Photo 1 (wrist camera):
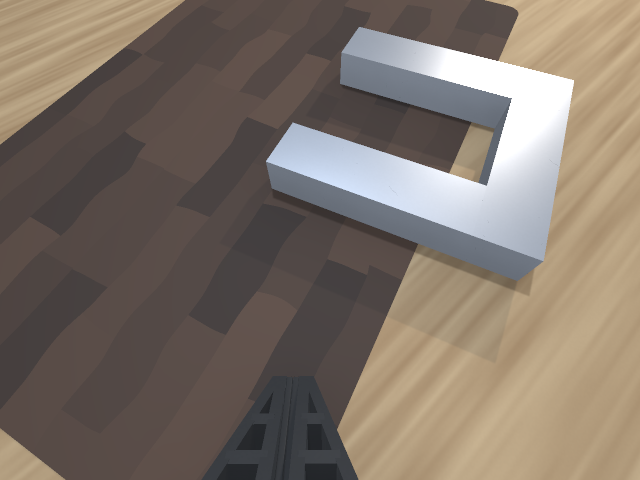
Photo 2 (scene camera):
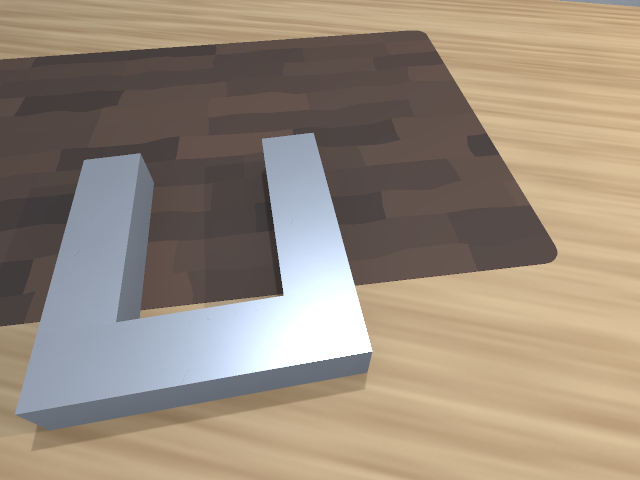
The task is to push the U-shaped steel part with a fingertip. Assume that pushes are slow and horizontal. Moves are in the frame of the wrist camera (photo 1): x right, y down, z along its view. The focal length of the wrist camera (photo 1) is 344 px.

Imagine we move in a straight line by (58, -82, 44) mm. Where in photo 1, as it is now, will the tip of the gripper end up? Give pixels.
(429, 161)

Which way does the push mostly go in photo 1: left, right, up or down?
up

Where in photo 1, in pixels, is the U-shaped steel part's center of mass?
(443, 139)

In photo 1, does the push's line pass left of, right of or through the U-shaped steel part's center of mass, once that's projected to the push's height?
Through it

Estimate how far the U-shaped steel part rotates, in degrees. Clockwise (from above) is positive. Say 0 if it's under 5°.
0

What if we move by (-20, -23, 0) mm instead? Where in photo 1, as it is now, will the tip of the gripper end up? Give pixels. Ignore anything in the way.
(232, 311)
